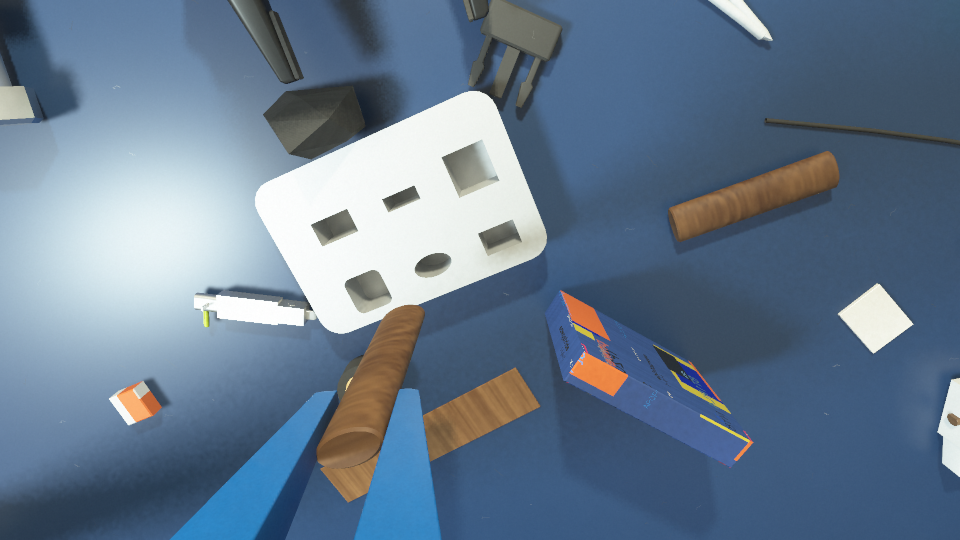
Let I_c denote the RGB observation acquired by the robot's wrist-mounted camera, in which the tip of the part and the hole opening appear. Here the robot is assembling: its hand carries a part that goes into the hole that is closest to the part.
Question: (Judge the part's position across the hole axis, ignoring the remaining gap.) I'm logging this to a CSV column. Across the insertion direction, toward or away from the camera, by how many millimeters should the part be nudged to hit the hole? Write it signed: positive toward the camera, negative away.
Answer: 7.0
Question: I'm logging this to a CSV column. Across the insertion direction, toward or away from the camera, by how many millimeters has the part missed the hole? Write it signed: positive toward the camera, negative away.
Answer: -7.0
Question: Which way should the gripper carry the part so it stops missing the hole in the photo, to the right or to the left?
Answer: It should carry it to the right.
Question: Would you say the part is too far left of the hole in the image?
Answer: Yes
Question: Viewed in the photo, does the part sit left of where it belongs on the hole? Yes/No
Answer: Yes
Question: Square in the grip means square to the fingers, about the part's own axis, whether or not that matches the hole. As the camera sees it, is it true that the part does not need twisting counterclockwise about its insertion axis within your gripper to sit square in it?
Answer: Yes
